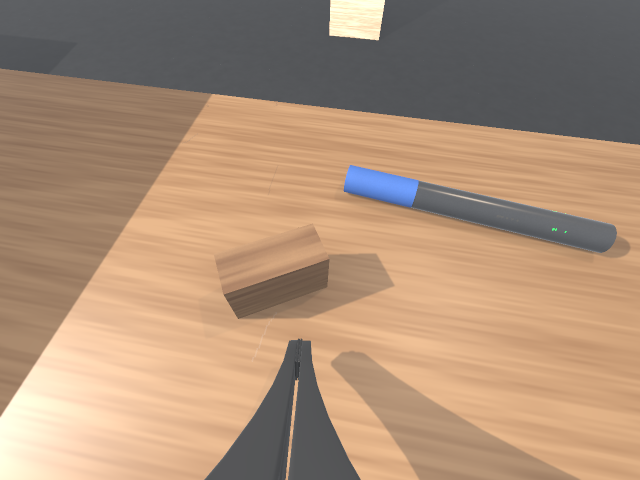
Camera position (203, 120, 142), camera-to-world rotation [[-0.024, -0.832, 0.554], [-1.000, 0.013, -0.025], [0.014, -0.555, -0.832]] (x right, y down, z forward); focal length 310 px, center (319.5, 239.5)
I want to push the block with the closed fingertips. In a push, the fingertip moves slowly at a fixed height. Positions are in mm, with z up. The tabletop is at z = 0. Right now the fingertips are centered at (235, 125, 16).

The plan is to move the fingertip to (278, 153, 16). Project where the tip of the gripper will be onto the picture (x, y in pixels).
(241, 255)

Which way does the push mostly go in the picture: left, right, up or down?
up

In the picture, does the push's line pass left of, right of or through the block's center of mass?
Left of it

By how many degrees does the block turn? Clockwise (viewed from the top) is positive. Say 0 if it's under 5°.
51

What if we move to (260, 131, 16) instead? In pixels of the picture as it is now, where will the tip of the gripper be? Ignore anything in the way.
(287, 290)

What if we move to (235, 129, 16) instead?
(290, 347)

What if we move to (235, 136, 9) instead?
(272, 352)
